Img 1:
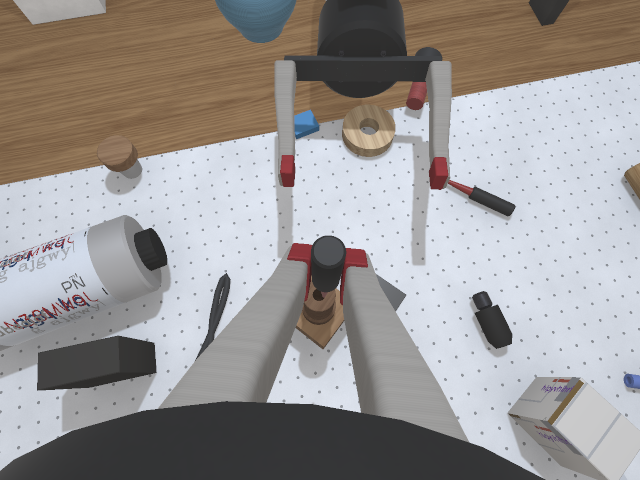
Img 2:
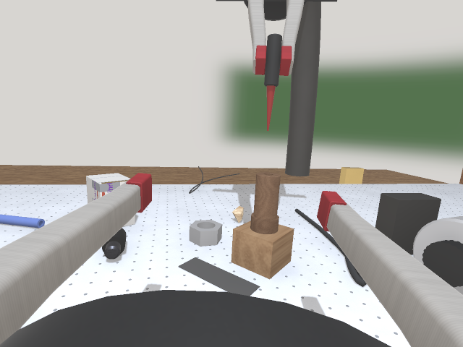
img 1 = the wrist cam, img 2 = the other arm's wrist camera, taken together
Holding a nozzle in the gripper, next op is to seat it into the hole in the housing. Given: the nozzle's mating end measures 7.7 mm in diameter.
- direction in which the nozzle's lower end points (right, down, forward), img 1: [-0.01, 0.34, 0.94]
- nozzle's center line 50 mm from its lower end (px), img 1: (326,272)
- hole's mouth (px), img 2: (268,174)
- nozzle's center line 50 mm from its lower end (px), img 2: (272,71)
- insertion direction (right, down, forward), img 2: [-0.05, 0.98, 0.20]
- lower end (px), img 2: (267,130)

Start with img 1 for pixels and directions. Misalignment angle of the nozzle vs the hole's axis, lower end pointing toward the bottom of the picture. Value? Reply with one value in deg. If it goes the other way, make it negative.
0
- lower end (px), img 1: (323,296)
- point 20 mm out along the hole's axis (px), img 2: (270,152)
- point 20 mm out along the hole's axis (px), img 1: (319,288)

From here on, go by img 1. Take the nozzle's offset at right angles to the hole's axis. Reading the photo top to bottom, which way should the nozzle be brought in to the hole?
Toward the top

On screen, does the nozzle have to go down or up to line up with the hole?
Up
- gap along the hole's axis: 38.2 mm
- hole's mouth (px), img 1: (319,294)
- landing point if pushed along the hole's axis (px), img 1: (322,307)

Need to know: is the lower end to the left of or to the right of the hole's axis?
right

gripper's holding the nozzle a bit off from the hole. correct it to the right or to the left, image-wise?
to the left
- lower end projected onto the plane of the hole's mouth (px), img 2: (264,172)

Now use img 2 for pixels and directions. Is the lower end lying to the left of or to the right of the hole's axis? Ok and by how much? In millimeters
left, 3.6 mm

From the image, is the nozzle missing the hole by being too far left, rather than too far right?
Yes

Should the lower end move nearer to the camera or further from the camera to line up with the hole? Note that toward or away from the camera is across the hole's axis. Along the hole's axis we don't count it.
nearer
